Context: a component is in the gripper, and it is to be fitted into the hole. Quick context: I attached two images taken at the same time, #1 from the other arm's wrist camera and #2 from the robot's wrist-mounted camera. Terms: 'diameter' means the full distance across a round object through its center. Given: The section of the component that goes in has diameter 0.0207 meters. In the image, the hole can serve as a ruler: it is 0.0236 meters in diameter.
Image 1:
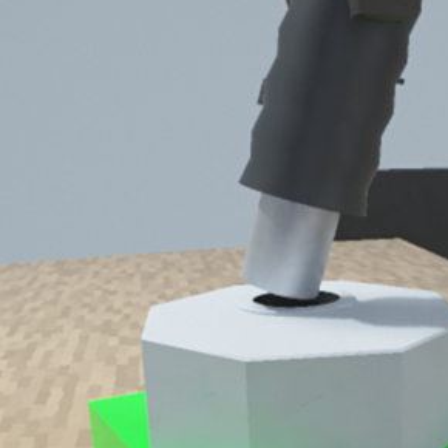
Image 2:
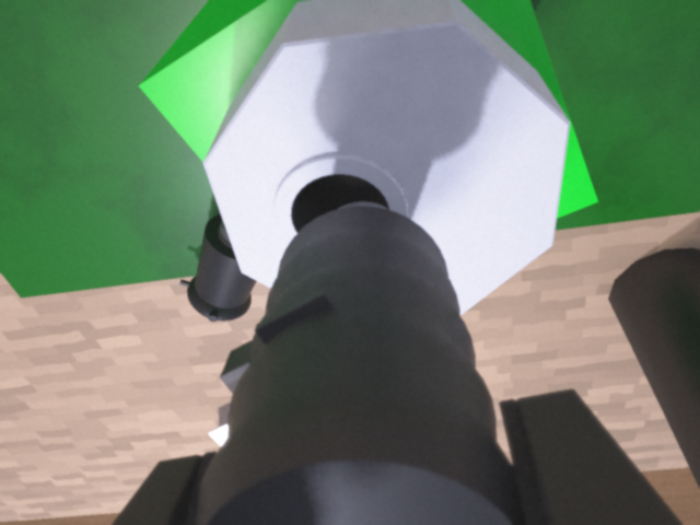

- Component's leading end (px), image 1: (278, 286)
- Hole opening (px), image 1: (296, 298)
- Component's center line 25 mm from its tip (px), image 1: (303, 193)
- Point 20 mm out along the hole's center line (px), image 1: (294, 223)
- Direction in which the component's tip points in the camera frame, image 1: [-0.25, 0.94, 0.23]
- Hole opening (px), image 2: (340, 217)
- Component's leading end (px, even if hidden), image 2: (362, 242)
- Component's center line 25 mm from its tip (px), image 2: (362, 291)
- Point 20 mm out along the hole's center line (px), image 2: (336, 273)
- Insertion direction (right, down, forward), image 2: [0.02, -0.65, 0.76]
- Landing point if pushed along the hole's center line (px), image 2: (363, 231)
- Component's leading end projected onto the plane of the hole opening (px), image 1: (279, 302)
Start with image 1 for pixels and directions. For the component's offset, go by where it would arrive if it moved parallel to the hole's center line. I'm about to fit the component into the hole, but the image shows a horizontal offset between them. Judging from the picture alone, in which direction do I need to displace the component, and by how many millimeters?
Right, 4.5 mm.
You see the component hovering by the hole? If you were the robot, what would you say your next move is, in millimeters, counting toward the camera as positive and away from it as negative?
-5.2 mm
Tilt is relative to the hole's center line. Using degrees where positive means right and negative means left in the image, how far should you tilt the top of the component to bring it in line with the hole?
-16.3°
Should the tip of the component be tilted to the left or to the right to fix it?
The tip should be tilted to the right.
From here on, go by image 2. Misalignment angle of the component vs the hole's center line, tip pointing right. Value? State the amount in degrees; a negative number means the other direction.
0.6
